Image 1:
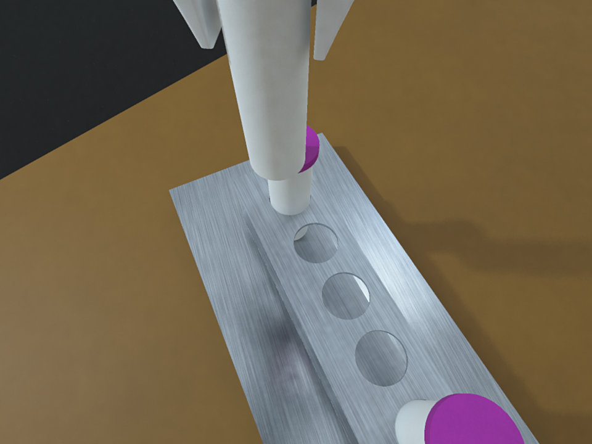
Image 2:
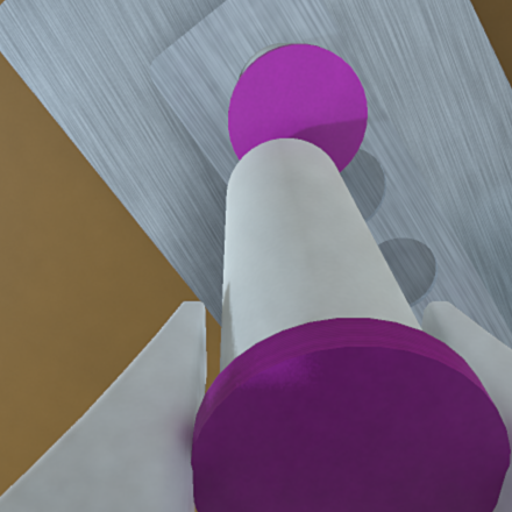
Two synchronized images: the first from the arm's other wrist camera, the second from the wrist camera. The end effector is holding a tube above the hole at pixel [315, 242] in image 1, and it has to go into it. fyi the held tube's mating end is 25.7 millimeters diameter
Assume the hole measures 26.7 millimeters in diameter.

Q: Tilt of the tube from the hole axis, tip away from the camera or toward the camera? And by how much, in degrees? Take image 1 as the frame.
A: Away, 2°

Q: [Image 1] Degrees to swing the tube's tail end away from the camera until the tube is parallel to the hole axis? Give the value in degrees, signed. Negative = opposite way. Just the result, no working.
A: 2

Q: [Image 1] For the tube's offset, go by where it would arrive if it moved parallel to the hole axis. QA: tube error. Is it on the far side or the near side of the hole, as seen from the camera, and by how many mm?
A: Far side, 16.8 mm

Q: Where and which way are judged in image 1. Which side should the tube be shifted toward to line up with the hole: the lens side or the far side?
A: the lens side
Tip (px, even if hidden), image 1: (277, 158)
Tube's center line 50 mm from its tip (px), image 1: (269, 64)
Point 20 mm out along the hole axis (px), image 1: (318, 226)
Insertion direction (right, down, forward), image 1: [0.00, 0.46, 0.89]
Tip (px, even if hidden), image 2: (283, 195)
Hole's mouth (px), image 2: (343, 190)
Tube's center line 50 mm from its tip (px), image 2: (306, 296)
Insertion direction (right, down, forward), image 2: [0.02, -0.46, 0.89]
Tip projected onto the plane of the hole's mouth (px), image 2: (270, 145)
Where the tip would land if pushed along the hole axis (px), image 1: (281, 216)

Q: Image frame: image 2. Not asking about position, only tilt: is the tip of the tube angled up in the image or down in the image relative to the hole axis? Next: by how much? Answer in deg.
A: Up, 2°

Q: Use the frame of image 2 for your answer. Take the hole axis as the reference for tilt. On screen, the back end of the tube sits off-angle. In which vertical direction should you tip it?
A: Up
